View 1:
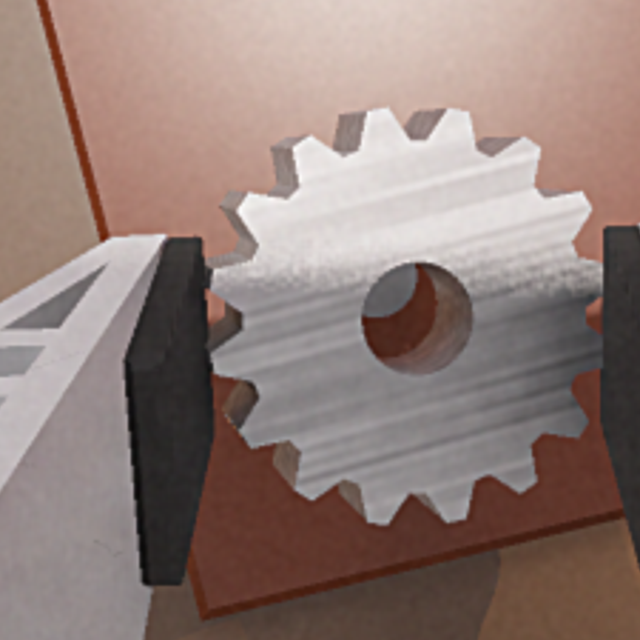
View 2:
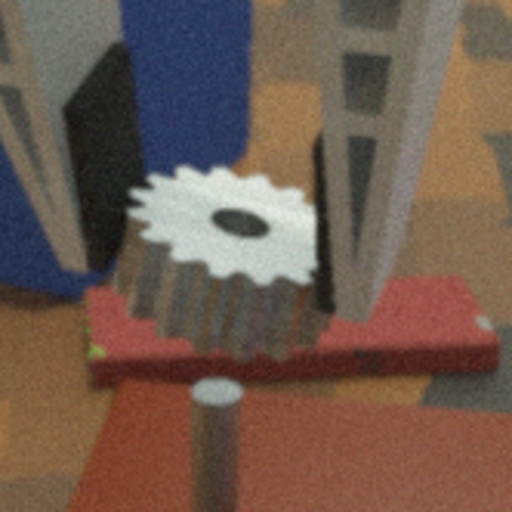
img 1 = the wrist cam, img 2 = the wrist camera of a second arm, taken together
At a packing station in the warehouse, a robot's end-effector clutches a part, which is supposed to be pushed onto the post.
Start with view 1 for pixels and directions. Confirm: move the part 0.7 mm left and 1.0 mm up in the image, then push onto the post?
No. Tilt the part's rear end 12° left, pivoting on its leading end. Then make that move, and slide it straight on.
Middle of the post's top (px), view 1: [375, 275]
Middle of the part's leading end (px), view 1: [385, 305]
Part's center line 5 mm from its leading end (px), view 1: [404, 313]
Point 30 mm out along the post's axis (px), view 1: [366, 316]
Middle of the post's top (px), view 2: [217, 391]
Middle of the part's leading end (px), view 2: [222, 299]
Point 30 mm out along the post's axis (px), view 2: [223, 98]
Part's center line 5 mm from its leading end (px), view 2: [233, 254]
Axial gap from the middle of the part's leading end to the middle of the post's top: 10.8 mm
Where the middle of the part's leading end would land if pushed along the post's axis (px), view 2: [220, 397]
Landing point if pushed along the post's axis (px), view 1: [387, 291]
